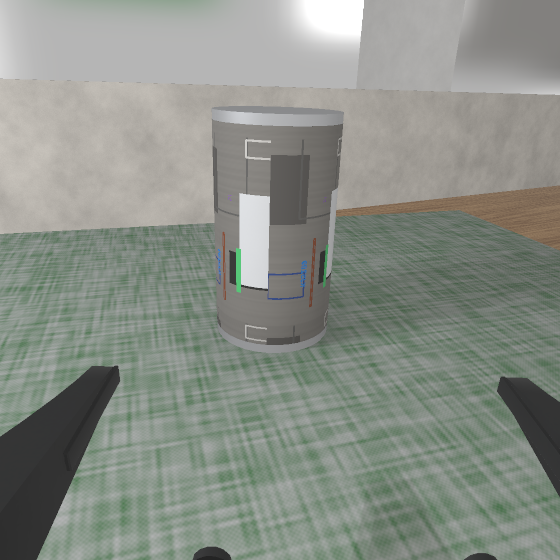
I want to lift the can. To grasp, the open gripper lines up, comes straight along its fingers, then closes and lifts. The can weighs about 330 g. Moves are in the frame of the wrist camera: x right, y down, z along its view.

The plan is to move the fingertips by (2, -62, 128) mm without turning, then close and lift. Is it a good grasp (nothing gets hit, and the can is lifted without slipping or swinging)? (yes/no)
yes
